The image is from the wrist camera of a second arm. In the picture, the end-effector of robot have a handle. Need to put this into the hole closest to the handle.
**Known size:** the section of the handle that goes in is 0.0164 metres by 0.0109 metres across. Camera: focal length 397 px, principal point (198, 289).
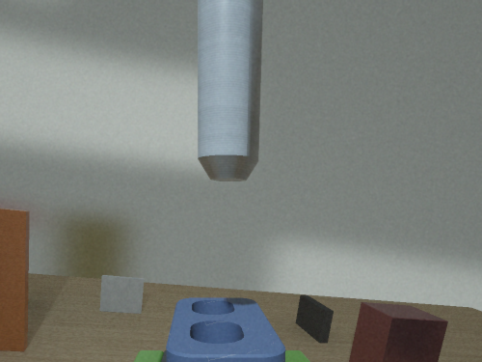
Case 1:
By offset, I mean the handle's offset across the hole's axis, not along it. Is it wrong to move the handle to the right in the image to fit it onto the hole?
Yes

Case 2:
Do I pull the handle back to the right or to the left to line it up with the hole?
left
